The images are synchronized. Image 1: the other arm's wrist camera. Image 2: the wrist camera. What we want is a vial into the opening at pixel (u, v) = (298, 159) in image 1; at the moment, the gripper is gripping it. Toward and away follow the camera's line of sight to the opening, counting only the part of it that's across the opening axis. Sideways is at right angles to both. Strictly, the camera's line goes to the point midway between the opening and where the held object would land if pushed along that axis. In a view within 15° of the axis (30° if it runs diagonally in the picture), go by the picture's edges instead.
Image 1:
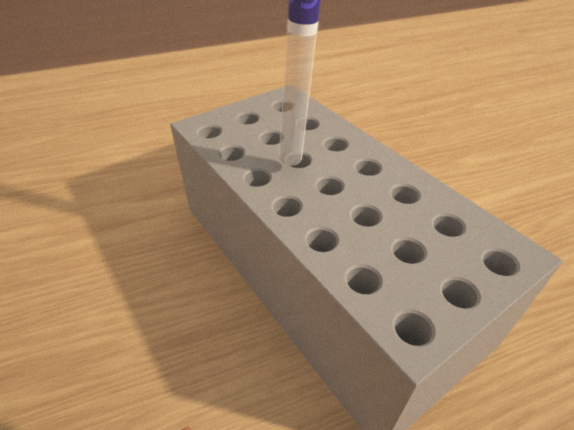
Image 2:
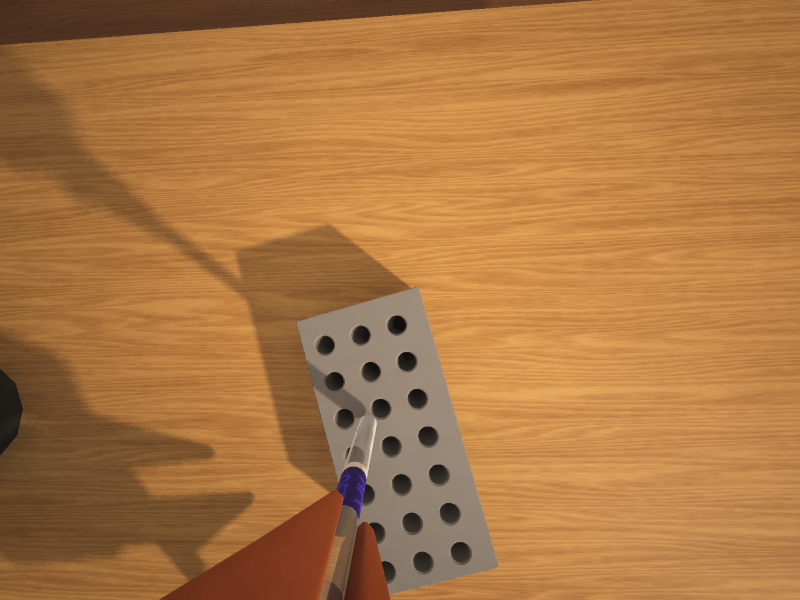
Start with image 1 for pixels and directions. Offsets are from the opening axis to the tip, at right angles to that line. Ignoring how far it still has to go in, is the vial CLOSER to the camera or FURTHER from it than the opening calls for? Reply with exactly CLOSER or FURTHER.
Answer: CLOSER
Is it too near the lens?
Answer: Yes
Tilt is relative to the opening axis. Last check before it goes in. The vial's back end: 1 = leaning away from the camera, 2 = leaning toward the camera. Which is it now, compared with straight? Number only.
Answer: 2
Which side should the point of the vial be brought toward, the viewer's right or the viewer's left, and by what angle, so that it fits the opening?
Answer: The viewer's right, 4°
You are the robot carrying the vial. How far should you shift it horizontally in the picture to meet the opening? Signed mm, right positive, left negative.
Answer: +3 mm
